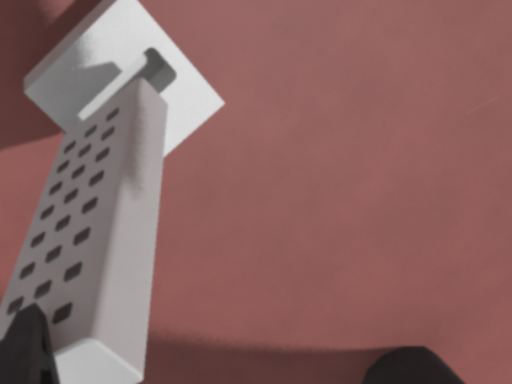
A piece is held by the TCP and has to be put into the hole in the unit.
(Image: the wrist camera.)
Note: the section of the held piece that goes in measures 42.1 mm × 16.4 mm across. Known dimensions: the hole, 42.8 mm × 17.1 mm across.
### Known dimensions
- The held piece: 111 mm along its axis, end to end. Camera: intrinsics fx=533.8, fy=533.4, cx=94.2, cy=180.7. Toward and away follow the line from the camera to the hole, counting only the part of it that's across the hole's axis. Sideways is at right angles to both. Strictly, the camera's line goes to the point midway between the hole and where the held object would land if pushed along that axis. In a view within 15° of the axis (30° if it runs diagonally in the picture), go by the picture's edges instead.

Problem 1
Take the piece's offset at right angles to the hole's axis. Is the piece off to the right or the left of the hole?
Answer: It's off to the left.
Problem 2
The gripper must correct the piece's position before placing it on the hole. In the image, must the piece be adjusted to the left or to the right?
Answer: To the right
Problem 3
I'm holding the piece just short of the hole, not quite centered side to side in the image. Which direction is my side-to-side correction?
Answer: Rightward.
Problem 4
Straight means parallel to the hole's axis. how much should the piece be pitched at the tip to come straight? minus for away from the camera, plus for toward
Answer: -4°
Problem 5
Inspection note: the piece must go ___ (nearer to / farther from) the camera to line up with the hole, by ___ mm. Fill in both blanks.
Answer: Nearer to, 2.0 mm
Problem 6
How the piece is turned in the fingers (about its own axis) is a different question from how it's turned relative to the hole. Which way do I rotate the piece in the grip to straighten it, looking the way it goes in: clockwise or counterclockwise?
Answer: clockwise
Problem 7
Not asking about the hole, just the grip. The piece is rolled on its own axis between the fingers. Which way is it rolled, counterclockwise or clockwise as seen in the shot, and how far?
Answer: Counterclockwise, 15°
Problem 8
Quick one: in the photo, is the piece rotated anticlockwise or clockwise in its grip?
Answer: It's rotated anticlockwise in its grip.
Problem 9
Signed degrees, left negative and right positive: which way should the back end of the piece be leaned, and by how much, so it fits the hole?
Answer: +20°
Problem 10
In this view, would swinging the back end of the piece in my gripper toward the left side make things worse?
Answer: Yes
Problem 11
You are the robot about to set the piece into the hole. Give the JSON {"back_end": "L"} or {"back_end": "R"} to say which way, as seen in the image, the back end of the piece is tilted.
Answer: {"back_end": "L"}
